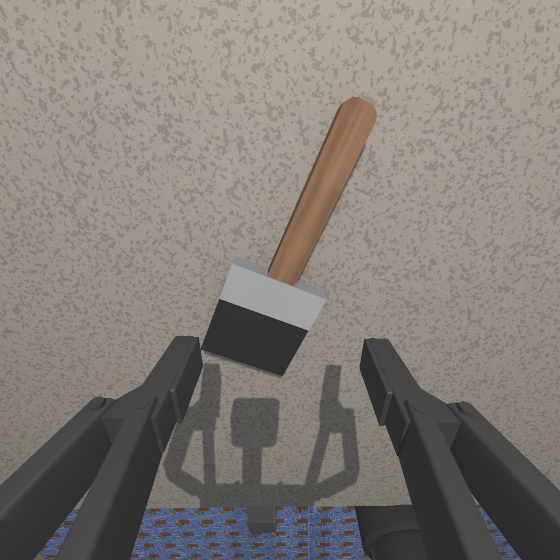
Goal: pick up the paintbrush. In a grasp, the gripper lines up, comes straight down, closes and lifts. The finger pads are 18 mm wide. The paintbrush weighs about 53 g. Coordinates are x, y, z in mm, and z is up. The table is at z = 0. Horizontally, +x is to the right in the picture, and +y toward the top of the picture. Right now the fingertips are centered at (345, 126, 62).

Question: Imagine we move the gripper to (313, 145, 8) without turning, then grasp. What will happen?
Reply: A finger hits the paintbrush on the way in.

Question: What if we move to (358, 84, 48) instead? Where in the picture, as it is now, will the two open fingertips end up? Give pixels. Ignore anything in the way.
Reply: (238, 392) and (368, 394)

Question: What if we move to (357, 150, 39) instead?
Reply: (230, 285) and (379, 286)

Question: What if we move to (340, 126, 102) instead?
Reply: (155, 428) and (376, 431)

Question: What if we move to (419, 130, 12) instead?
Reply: (339, 295) and (460, 296)
